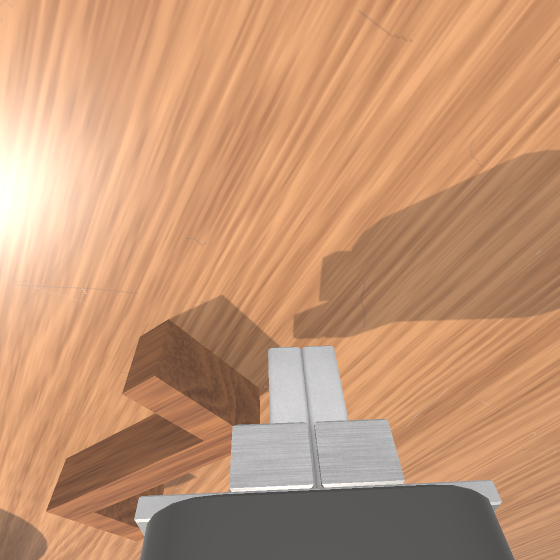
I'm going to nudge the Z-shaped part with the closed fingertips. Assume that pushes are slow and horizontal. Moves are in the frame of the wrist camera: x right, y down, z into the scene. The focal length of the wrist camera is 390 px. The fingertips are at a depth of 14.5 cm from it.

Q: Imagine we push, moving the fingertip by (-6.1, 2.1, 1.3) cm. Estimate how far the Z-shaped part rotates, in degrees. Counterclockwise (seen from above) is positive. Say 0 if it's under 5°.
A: 17
